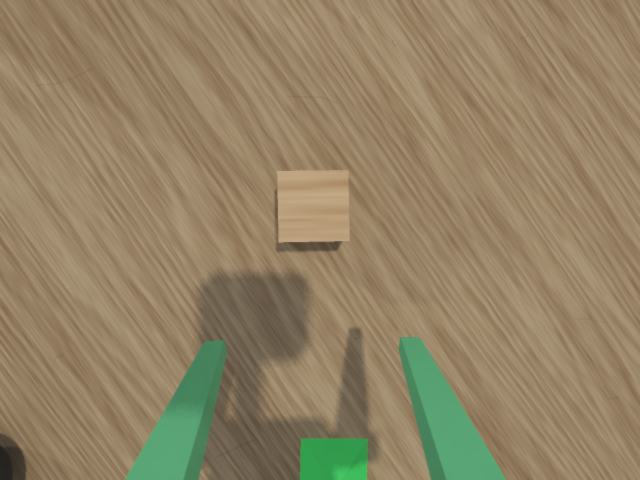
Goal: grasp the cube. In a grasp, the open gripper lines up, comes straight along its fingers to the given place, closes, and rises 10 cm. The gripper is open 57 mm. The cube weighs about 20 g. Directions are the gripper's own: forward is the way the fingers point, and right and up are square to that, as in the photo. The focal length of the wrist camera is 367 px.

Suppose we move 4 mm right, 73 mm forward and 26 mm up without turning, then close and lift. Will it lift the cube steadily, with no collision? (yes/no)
yes
